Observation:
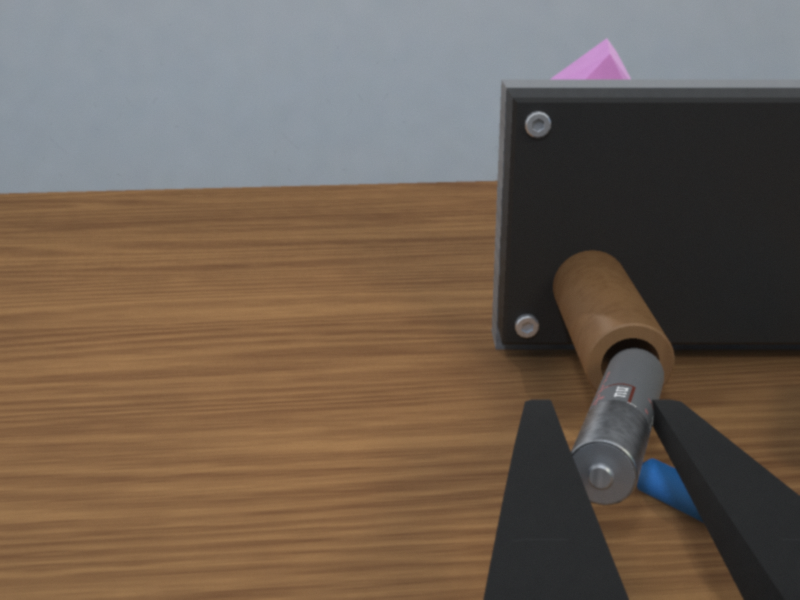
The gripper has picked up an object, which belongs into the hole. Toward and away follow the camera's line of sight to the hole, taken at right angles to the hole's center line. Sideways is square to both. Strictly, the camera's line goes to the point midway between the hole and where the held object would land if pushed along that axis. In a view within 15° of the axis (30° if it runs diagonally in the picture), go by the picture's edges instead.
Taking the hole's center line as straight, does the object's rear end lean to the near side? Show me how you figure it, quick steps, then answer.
Leading end at (635, 374)
30 mm back along its center line: (614, 436)
If it were straight, that would be at (678, 458)
The difference has a component of 40.0 px to the near side
At about 5.4 px/mm, that's 40.0 / 5.4 = 7.4 mm
Its rear end leans asin(7.4 / 30) = 14° that way, so its leading end points to the far side
Answer: yes
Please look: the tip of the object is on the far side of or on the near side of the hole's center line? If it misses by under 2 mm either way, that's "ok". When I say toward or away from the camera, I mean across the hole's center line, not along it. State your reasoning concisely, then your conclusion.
Leading end at (635, 374), hole at (630, 364)
Gap along the axis ≈ 4.0 mm
Pushed straight in, it lands at (630, 365)
Its miss has a component of 0.7 px to the far side
Scale that way ≈ 4.63 px/mm
Offset = 0.7 / 4.63 = 0.2 mm
Answer: ok
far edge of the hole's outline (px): (642, 387)
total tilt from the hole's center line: 21°
